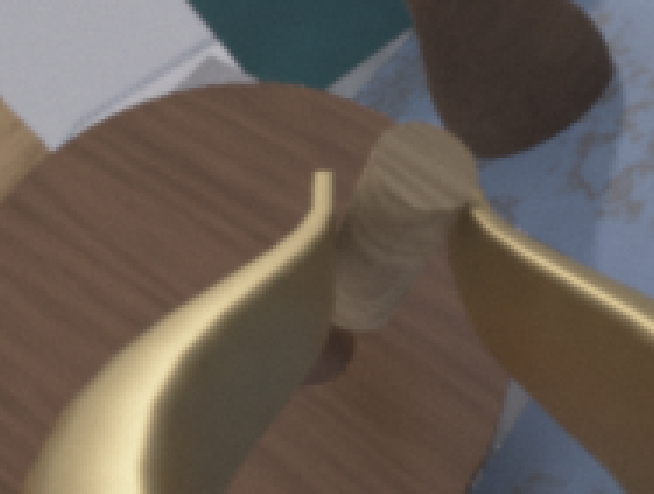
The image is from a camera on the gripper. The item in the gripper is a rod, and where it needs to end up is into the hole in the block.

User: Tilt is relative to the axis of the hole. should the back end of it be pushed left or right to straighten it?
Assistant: left
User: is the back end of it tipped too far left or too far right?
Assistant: right
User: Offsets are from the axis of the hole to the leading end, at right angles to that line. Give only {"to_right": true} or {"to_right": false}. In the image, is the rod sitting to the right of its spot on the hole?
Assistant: {"to_right": true}
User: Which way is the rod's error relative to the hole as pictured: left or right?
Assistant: Right
